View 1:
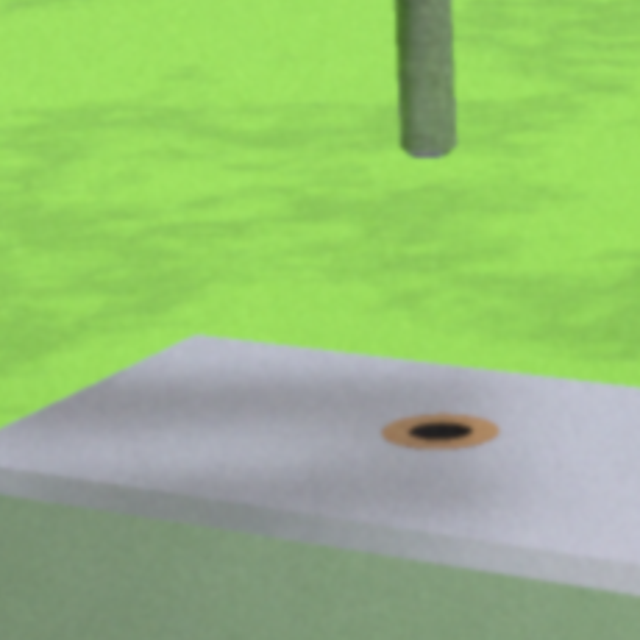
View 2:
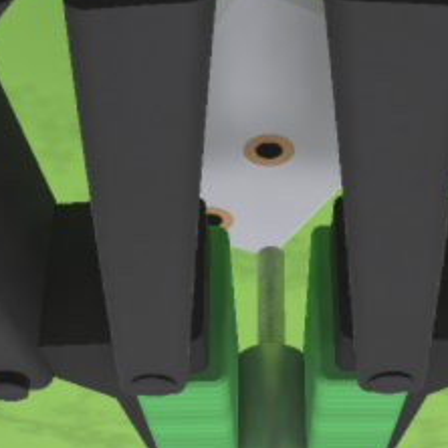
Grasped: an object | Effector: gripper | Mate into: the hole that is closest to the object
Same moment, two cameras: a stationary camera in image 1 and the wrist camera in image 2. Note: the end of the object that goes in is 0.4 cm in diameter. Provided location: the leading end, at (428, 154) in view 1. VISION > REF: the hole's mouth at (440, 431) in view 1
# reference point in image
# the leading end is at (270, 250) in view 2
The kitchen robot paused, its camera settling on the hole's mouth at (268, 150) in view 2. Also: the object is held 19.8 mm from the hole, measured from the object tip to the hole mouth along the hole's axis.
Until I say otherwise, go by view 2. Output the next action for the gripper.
It's lined up and straight, so guide it straight in.
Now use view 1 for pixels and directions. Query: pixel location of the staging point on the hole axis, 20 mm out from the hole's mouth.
(429, 151)
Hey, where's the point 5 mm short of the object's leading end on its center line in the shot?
(426, 83)
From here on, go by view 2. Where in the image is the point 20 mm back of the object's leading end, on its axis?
(271, 370)
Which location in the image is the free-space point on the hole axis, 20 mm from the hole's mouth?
(270, 252)
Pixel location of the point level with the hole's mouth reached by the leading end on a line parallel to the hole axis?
(269, 150)
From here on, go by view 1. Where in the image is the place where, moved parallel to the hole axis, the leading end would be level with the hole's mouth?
(439, 431)
